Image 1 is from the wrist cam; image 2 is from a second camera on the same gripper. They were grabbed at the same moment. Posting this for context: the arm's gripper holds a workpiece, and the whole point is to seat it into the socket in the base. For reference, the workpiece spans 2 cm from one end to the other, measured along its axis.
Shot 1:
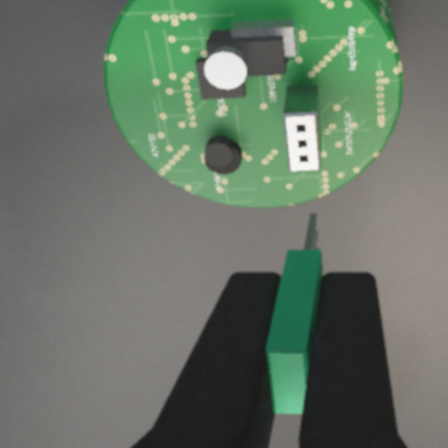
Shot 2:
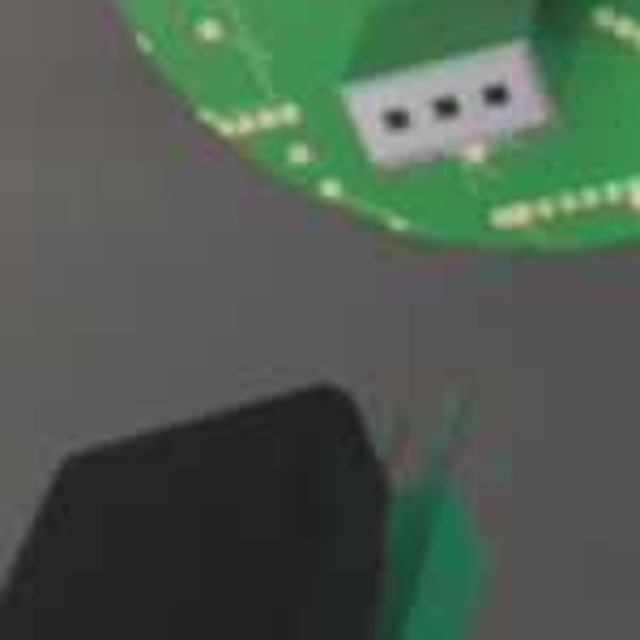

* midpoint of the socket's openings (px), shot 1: (302, 143)
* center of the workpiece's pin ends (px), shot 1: (314, 233)
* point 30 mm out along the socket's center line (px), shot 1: (289, 304)
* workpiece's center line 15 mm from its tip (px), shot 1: (297, 336)
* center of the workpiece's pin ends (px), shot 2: (397, 416)
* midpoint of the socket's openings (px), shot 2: (446, 109)
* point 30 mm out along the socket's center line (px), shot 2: (313, 567)
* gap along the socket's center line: 0.0195 m
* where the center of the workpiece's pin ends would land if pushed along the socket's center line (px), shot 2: (468, 147)
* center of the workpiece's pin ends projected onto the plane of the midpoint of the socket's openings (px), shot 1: (318, 141)
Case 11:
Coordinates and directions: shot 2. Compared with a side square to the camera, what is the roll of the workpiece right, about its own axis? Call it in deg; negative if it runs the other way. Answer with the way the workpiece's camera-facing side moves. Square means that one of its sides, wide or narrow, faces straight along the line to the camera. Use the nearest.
-36
